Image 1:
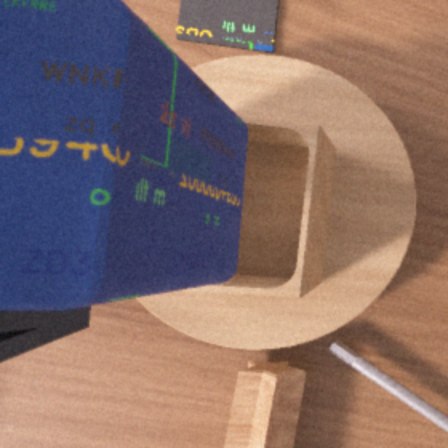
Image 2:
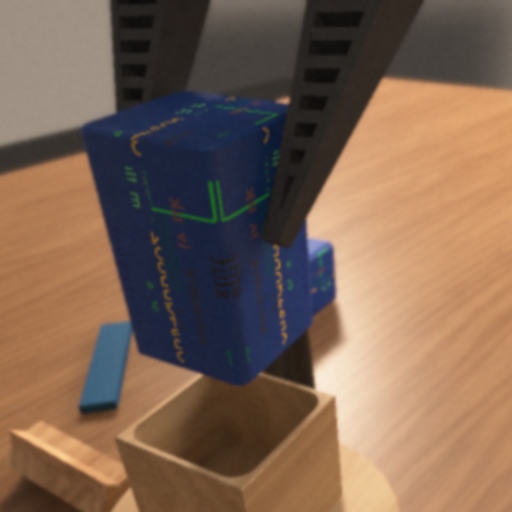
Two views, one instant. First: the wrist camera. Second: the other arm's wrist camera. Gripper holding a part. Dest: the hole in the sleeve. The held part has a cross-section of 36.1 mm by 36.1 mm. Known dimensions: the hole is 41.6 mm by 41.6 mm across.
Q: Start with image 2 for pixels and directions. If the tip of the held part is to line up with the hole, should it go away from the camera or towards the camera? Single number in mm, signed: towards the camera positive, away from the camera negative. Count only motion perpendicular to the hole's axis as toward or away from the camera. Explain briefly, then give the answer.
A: Image 2: tip at [228, 336], hole at [228, 415]
Image 1: tip at [148, 194], hole at [215, 201]
Let g be the gap along the axis, d the offset away from image 2's camera, and s the offset to the right in image 2
s ≈ 3.9 mm
In image 2 it looks 21.3 mm out along the axis: 0.8 g + 0.59 d - 0.01 s = 21.3
In image 1 it looks 0.8 mm across the axis (down is positive): 0.76 d - 0.65 s = 0.8
Solving: g = 23.4 mm, d = 4.4 mm
Final answer: 4.4

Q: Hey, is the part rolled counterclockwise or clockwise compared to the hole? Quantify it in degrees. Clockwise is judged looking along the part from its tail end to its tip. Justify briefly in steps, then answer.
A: Across its tip, its midline runs from [178, 322] to [281, 352]
Matched to the hole, that would run from [180, 321] to [279, 354]
So it's rolled about 3° counterclockwise
Final answer: 3° counterclockwise

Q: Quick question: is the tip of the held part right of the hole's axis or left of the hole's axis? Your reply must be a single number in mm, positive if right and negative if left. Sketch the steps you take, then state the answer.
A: Tip at [228, 336], hole at [228, 415]
Gap along the axis ≈ 23.3 mm
Pushed straight in, it lands at [240, 404]
Its miss has a component of 13.5 px right
Scale that way ≈ 3.47 px/mm
Offset = 13.5 / 3.47 = 3.9 mm
Final answer: 3.9

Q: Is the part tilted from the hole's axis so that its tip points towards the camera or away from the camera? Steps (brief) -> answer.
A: If it were straight, the part would be seen about 60° from end-on
It's seen about 58° from end-on
Its tail end leans 60 - 58 = 2° towards the camera, so its tip points away from the camera
Final answer: away
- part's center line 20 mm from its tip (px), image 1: [100, 181]
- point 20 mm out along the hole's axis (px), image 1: [186, 196]
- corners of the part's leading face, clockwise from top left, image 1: [60, 104], [246, 120], [233, 280], [40, 276]
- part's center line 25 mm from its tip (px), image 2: [215, 253]
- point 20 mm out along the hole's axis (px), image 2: [217, 357]
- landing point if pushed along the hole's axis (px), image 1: [190, 200]
